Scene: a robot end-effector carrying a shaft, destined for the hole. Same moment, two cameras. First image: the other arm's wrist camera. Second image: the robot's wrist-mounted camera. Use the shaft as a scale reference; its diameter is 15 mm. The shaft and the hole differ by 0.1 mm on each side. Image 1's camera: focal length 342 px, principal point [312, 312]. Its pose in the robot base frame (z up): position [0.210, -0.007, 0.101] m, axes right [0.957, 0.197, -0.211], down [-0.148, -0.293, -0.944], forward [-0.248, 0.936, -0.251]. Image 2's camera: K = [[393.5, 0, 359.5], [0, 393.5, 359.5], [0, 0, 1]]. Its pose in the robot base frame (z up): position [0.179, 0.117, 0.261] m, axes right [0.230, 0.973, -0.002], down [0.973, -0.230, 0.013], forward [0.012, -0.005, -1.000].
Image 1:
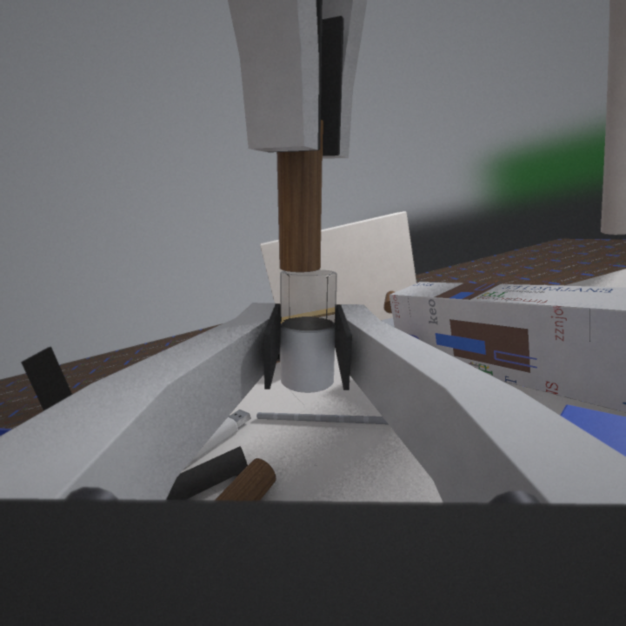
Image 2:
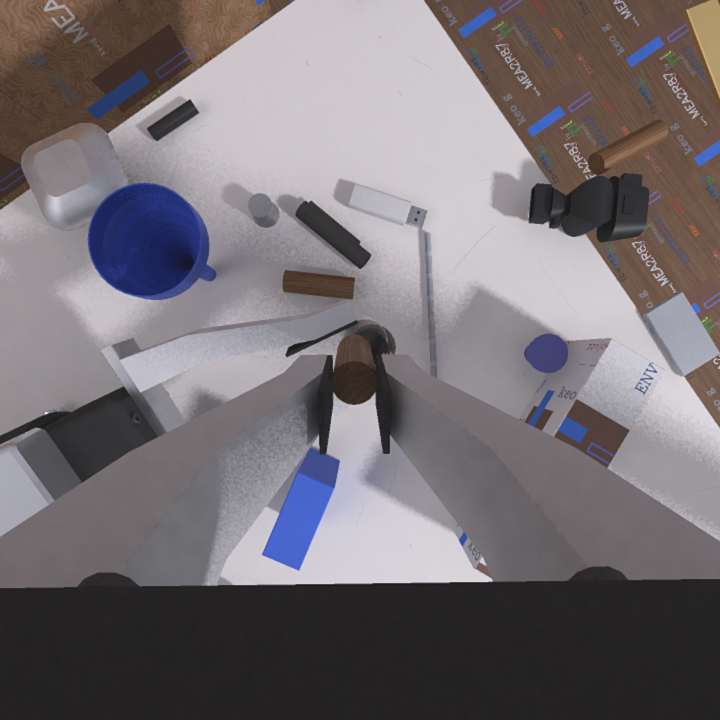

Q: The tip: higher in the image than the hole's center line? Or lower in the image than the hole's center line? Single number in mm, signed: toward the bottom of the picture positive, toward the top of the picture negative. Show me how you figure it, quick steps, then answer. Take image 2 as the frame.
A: Tip at [354, 350], hole at [371, 348]
Gap along the axis ≈ 2.4 mm
Pushed straight in, it lands at [353, 350]
Its miss has a component of 0.8 px toward the bottom of the picture
Scale that way ≈ 2.18 px/mm
Offset = 0.8 / 2.18 = 0.4 mm
=> 0.4
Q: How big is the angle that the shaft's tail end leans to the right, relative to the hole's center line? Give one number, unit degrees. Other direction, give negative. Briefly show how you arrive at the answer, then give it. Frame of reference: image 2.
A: Tip at [354, 350]
30 mm back along its center line: [354, 369]
If it were straight, that would be at [362, 365]
The difference has a component of 8.5 px to the left
At about 2.67 px/mm, that's 8.5 / 2.67 = 3.2 mm
Its tail end leans asin(3.2 / 30) = 6° that way, so its tip points to the right
=> -6
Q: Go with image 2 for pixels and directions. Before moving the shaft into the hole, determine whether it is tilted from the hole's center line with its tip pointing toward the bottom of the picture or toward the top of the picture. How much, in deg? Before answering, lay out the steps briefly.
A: Tip at [354, 350]
30 mm back along its center line: [354, 369]
If it were straight, that would be at [362, 365]
The difference has a component of 3.2 px toward the bottom of the picture
At about 2.62 px/mm, that's 3.2 / 2.62 = 1.2 mm
Its tail end leans asin(1.2 / 30) = 2° that way, so its tip points toward the top of the picture
=> Up, 2°
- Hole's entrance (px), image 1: [308, 272]
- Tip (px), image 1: [300, 267]
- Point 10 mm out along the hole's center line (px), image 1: [308, 246]
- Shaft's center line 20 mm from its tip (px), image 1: [299, 211]
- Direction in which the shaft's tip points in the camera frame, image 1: [-0.01, 0.94, 0.34]
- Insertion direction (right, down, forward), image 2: [-0.12, -0.20, 0.97]
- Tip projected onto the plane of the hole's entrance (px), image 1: [300, 274]
